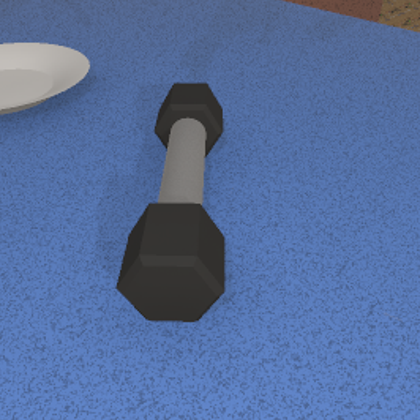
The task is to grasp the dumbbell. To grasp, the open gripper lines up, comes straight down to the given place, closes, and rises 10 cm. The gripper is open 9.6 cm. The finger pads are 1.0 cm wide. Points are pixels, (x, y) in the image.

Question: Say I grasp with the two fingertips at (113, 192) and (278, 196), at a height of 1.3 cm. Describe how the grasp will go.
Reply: It's held firmly, and lifts cleanly.
